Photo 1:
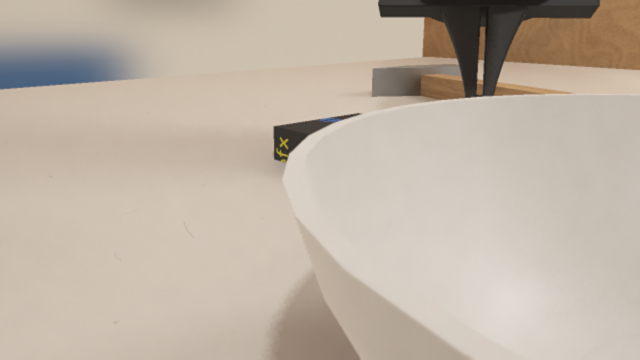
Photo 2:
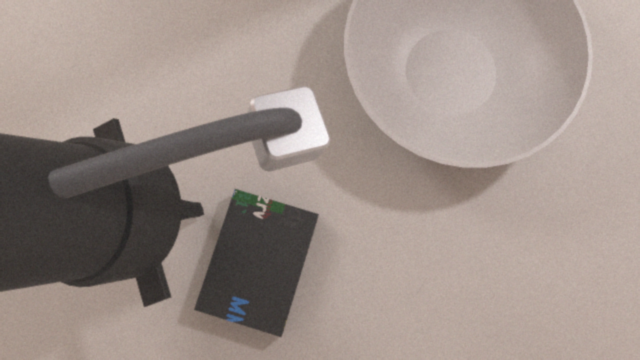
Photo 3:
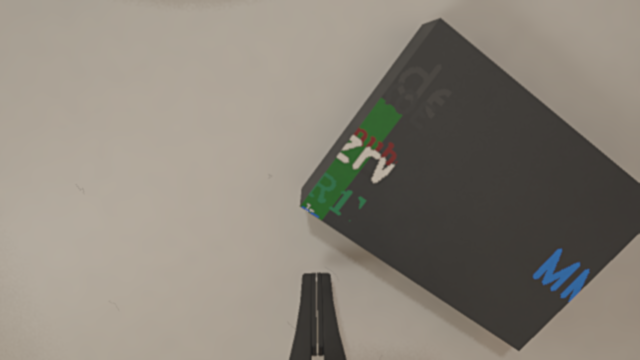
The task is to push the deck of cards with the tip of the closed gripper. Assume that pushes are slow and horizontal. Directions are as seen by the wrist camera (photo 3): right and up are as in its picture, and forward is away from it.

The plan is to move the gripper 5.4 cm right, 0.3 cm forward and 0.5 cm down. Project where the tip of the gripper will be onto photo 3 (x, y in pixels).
(465, 290)

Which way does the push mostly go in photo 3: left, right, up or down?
right

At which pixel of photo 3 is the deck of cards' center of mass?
(473, 196)

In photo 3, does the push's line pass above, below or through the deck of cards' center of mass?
Below it

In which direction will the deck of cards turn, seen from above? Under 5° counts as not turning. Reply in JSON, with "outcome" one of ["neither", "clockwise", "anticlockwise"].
{"outcome": "anticlockwise"}
